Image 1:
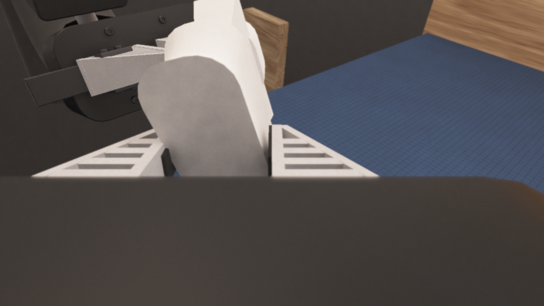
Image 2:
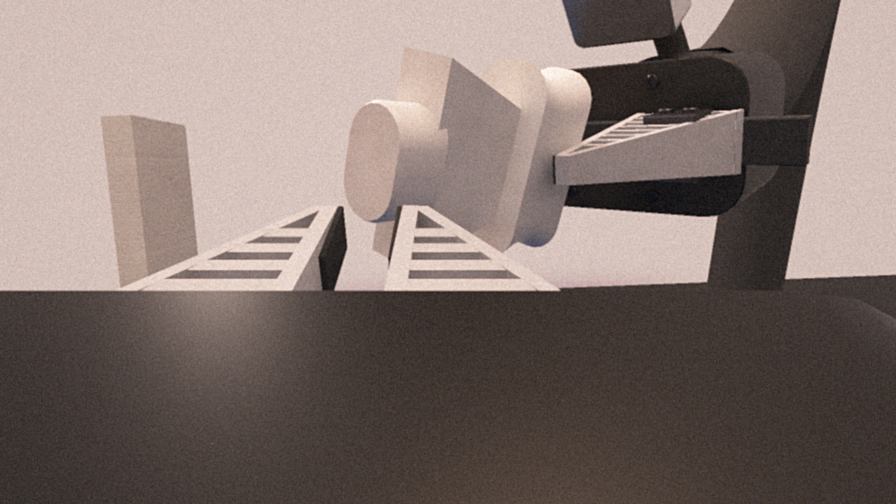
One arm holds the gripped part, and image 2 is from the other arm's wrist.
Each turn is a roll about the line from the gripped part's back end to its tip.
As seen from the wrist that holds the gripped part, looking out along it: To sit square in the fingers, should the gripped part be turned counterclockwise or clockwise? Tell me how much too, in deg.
clockwise, 14.4 deg
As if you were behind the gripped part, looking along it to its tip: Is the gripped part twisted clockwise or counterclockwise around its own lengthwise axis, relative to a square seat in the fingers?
counterclockwise
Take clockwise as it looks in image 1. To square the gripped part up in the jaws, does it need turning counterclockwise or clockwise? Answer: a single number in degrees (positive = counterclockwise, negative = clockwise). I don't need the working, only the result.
-14.4
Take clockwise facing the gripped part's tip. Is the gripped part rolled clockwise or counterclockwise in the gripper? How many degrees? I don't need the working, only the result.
clockwise, 14.4 deg
